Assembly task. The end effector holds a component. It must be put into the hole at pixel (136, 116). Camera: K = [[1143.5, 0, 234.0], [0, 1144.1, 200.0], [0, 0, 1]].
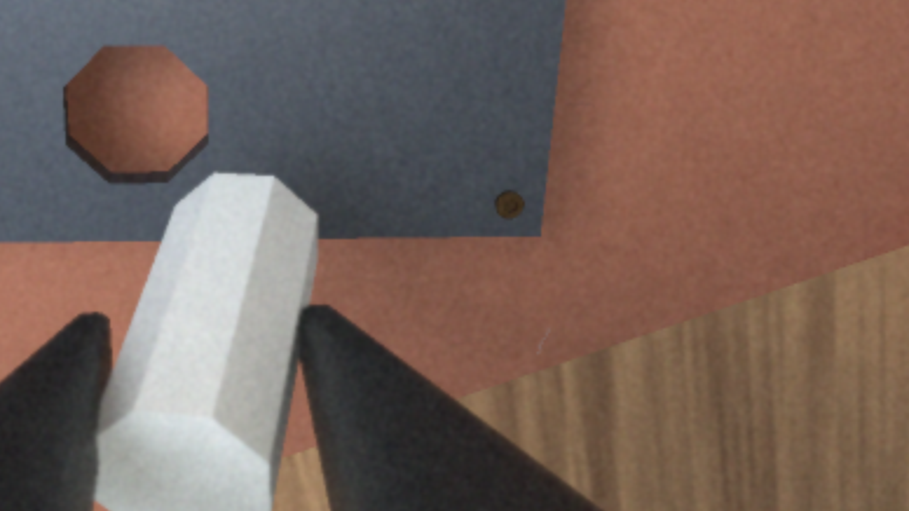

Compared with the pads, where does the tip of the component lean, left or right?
Right
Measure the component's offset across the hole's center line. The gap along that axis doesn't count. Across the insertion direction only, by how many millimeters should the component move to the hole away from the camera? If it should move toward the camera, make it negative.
-8 mm
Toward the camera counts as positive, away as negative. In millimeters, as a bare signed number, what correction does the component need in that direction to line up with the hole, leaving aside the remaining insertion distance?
8
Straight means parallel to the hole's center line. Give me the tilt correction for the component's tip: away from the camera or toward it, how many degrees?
Away from the camera, 13.0°
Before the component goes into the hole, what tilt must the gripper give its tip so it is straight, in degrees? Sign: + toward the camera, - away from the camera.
-13.0°
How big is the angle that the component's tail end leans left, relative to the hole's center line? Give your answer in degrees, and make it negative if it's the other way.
+11.5
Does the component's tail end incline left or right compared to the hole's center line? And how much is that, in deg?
11.5 degrees left
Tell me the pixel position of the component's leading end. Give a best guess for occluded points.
(246, 234)
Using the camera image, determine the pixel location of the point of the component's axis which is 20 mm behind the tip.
(218, 335)
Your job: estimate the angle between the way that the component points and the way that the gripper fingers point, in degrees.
20.1
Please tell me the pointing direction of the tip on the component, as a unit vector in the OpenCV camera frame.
[0.17, -0.55, 0.82]
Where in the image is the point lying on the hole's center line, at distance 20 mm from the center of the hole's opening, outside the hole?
(129, 161)
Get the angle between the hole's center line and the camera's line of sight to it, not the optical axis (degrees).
17.2
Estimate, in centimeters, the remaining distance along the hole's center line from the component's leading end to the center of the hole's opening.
2.5 cm
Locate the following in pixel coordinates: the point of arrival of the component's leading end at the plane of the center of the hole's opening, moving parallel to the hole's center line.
(238, 168)
